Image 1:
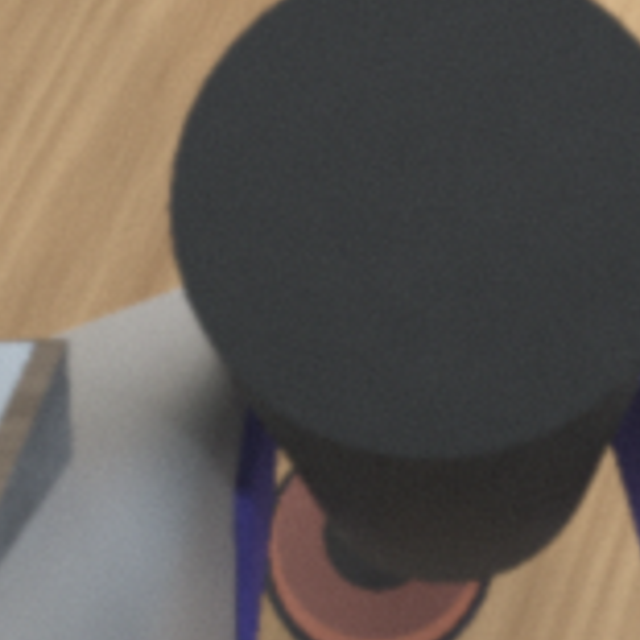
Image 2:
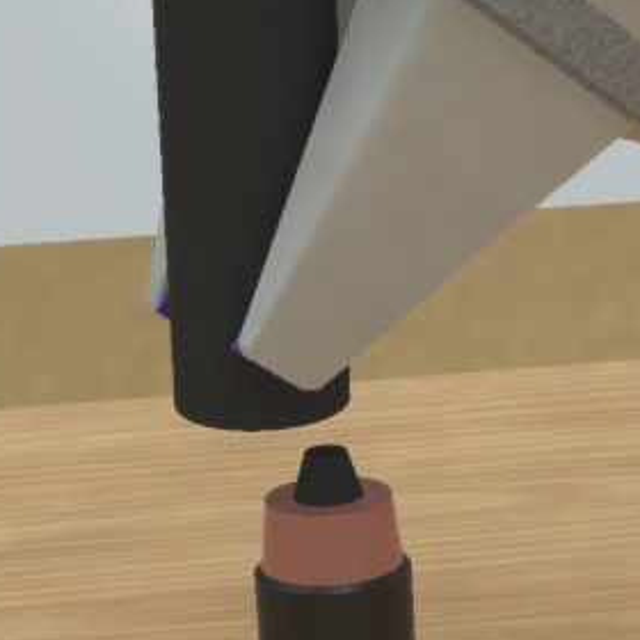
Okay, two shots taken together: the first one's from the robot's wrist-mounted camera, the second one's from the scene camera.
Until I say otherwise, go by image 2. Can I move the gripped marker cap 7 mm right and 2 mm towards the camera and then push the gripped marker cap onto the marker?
Not yet. Swing the gripped marker cap's rear end 3 degrees away from the camera, pivoting on its lower end. Then make that move, and push it straight on.
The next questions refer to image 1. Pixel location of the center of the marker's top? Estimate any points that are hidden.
(380, 522)
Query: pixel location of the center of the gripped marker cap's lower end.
(451, 428)
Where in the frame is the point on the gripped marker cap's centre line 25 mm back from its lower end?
(446, 342)
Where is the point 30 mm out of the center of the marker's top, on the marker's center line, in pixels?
(384, 449)
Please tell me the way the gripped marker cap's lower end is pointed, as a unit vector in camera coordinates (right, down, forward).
[-0.04, 0.40, 0.92]
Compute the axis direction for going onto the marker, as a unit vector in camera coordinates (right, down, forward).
[-0.10, 0.40, 0.91]
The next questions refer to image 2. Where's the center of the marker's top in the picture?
(325, 450)
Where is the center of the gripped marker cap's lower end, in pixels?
(262, 402)
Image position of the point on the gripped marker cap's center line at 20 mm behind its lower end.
(254, 227)
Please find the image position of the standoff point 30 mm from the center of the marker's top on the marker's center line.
(309, 183)
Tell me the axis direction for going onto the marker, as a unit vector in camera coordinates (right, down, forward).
[0.04, 0.97, 0.25]
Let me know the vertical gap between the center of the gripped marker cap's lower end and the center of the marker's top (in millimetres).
5
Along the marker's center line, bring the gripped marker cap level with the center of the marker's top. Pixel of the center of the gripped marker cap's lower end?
(265, 449)
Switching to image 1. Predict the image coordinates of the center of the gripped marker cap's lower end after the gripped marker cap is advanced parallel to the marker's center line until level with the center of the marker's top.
(447, 442)
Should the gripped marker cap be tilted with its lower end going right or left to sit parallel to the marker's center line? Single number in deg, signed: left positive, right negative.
3
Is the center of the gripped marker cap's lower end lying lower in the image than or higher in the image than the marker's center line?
higher
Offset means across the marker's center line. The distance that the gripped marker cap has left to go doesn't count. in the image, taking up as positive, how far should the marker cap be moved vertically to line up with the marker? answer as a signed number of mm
-5 mm
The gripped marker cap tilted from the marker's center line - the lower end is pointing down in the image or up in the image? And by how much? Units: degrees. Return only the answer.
0 degrees
